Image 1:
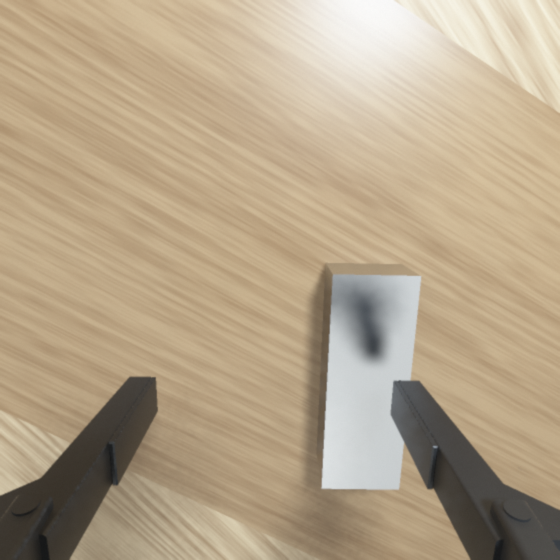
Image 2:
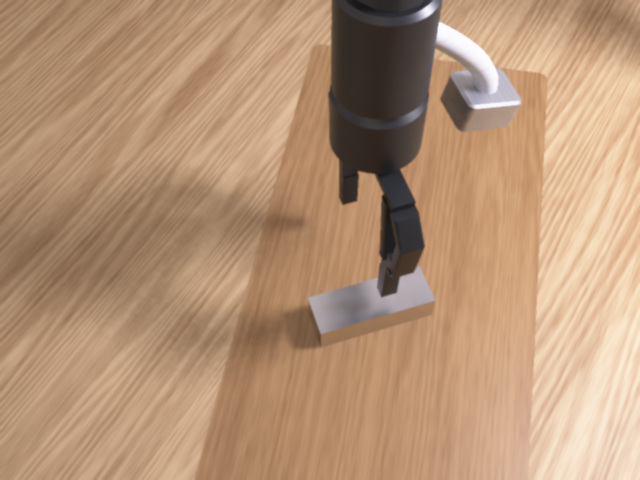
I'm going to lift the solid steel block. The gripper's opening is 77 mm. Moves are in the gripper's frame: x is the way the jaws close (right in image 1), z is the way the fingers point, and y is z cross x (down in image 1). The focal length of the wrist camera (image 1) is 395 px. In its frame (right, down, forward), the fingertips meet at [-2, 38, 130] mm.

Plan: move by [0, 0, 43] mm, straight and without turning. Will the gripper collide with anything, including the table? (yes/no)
yes

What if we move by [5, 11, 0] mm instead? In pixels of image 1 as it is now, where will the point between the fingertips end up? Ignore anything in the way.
[289, 425]

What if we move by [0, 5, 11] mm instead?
[274, 391]

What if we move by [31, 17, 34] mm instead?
[347, 391]

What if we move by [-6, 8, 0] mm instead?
[255, 416]
